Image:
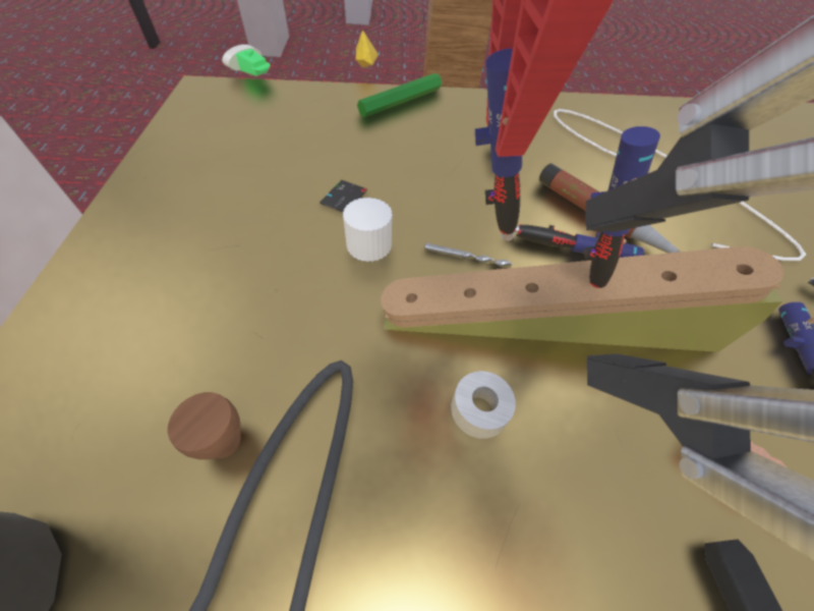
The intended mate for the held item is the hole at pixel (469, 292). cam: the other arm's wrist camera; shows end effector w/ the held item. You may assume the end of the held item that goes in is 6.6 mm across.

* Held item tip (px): (507, 236)
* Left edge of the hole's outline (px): (463, 293)
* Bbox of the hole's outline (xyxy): [463, 287, 476, 297]
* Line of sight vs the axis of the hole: 37°
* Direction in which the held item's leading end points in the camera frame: [0.23, 0.49, 0.84]
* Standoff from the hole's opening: 27 mm
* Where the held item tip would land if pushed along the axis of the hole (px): (507, 269)
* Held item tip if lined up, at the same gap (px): (465, 260)
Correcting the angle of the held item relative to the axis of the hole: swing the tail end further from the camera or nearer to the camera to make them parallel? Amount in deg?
7° further
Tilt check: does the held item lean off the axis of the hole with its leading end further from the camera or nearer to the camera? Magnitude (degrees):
7° further
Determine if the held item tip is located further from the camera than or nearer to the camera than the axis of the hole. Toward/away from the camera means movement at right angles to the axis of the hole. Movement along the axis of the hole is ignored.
Further
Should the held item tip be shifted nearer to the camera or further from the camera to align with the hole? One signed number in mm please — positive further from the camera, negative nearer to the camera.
-15
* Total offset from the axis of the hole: 27 mm
